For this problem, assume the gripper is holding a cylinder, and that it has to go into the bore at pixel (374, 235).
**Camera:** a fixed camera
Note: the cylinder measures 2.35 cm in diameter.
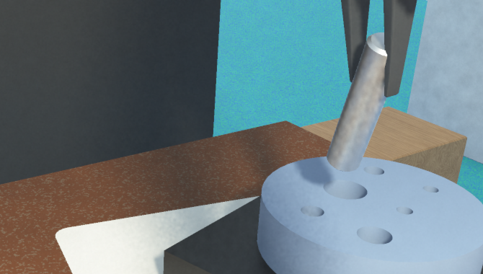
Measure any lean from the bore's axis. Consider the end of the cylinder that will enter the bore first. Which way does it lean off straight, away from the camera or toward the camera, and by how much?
Away from the camera, 19°
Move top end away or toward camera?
away
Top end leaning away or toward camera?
toward
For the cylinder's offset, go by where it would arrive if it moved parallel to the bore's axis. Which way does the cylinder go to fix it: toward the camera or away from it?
Toward the camera, 29 mm.
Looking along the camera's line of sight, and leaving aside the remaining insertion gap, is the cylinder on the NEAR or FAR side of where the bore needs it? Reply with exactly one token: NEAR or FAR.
FAR
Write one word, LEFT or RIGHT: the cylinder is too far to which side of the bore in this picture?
LEFT
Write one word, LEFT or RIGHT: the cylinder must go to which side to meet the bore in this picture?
RIGHT
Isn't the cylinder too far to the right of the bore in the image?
No
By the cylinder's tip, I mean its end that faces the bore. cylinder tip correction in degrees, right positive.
10
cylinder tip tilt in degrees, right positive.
-10
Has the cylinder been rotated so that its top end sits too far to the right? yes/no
yes
